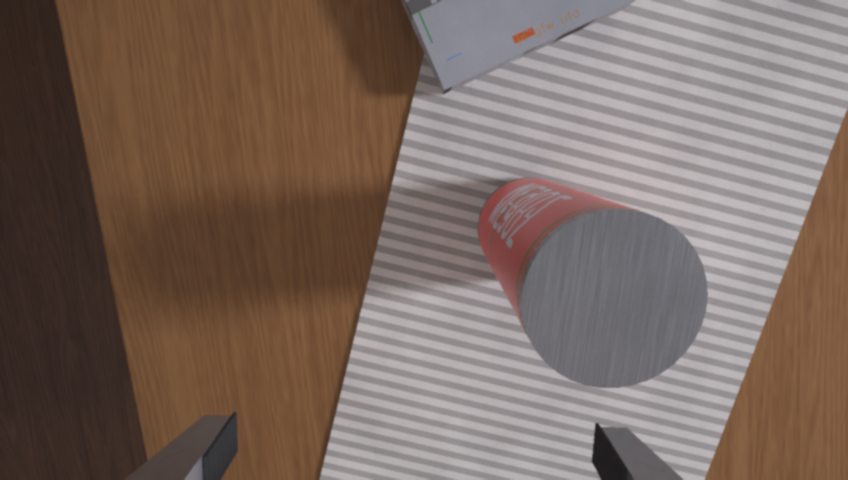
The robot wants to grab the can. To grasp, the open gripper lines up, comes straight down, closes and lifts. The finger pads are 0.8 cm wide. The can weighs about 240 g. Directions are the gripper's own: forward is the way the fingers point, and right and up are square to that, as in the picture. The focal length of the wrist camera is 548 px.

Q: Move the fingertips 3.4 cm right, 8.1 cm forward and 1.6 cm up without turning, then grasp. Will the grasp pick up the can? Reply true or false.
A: false

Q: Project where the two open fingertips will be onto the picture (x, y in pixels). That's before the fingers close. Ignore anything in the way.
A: [422, 259] and [626, 265]

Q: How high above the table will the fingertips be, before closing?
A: 10.9 cm

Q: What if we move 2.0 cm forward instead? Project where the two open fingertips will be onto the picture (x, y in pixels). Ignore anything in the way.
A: [267, 384] and [566, 393]

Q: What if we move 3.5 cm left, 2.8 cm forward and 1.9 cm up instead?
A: [127, 287] and [414, 296]

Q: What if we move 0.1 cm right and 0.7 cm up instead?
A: [239, 395] and [599, 406]
